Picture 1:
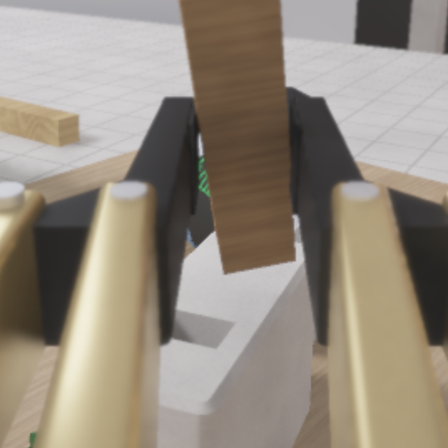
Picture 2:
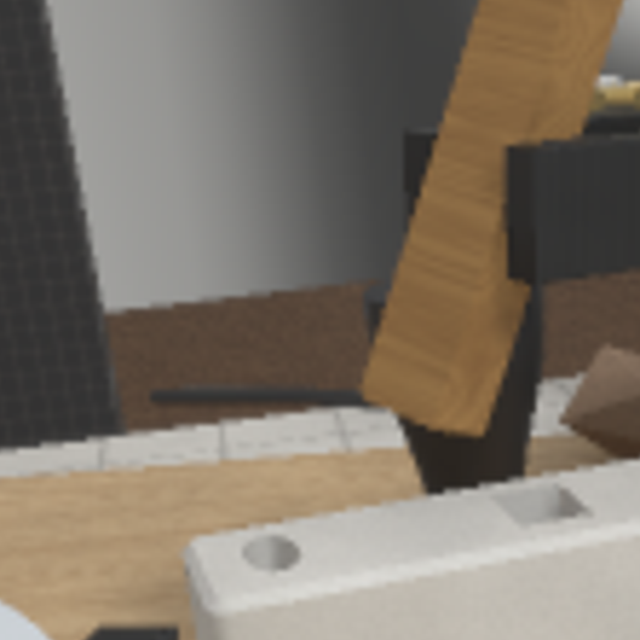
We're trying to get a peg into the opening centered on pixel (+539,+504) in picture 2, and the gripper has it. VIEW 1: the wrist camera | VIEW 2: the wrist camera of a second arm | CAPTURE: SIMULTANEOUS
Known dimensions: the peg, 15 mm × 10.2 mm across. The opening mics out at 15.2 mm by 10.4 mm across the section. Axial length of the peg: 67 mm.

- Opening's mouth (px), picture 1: [191, 327]
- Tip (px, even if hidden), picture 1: [255, 251]
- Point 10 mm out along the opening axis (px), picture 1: [191, 282]
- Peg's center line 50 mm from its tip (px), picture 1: [234, 58]
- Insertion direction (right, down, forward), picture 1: [-0.02, 0.96, 0.27]
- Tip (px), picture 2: [419, 419]
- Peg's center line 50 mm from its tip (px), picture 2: [533, 55]
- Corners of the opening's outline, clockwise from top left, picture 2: [488, 495], [558, 483], [593, 513], [519, 527]
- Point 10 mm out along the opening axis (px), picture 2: [533, 434]
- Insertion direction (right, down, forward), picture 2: [0.07, 0.91, 0.40]
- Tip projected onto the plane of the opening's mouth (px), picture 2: [430, 504]
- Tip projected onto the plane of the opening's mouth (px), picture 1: [254, 304]

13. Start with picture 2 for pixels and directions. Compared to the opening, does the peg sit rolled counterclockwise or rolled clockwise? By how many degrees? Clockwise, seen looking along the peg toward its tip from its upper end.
Counterclockwise, 30°

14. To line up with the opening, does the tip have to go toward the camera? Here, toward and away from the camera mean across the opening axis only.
Yes

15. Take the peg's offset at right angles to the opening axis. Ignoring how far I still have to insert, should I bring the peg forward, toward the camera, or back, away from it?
I should bring it forward.

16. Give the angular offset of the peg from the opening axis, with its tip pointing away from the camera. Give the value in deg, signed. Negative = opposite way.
-10

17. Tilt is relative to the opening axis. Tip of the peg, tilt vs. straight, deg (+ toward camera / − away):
10°

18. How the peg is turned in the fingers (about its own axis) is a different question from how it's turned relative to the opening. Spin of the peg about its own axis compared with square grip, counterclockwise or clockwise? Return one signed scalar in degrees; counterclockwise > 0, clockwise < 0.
10

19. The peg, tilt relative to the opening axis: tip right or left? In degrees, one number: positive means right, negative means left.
-24

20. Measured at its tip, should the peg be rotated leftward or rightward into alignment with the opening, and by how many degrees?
Rightward, 24°
